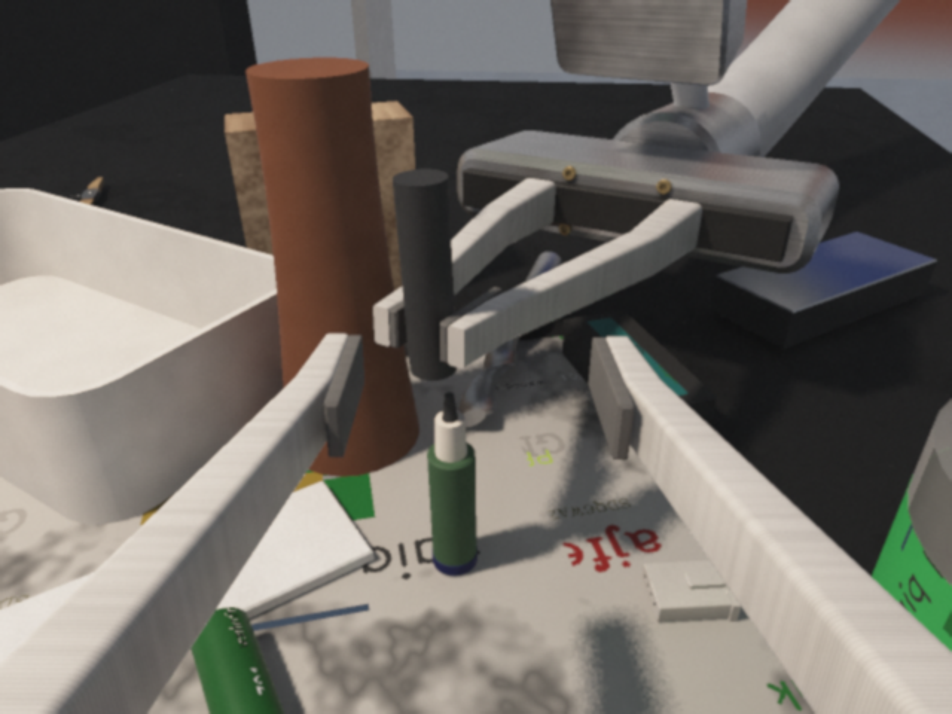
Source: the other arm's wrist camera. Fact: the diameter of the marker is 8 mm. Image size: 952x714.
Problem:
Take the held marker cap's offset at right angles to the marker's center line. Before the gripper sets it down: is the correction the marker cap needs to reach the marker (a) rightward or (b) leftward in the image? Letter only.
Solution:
a
